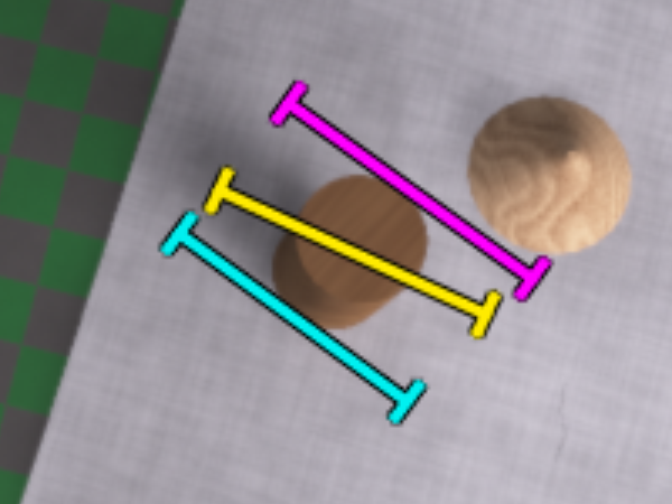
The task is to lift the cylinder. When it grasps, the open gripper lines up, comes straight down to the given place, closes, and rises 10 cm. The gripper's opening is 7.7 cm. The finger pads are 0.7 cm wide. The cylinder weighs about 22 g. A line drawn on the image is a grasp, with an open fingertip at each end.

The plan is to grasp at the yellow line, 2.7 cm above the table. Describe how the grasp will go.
It's held firmly, and lifts cleanly.
